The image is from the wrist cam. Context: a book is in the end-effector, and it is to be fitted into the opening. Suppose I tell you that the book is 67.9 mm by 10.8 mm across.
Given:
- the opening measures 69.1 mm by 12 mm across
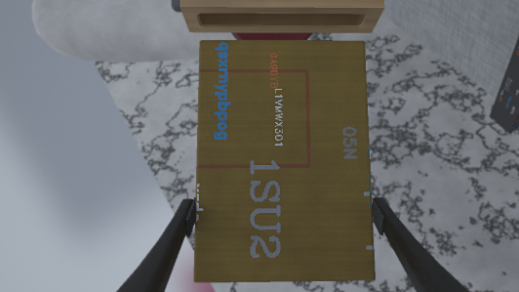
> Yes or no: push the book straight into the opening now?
Yes. It's lined up and straight, so slide it straight in.
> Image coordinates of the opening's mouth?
(282, 20)
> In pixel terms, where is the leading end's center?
(282, 44)
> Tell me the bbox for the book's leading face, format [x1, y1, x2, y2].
[199, 39, 364, 49]
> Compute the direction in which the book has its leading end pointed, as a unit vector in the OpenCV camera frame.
[-0.01, -0.98, 0.19]
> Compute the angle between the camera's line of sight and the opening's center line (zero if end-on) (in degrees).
65°
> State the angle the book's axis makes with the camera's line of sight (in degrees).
68°
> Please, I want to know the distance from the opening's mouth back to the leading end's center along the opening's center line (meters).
0.011 m
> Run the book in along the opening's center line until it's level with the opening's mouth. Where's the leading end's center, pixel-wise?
(282, 20)
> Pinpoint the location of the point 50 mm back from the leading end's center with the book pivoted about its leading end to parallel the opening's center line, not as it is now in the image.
(283, 163)
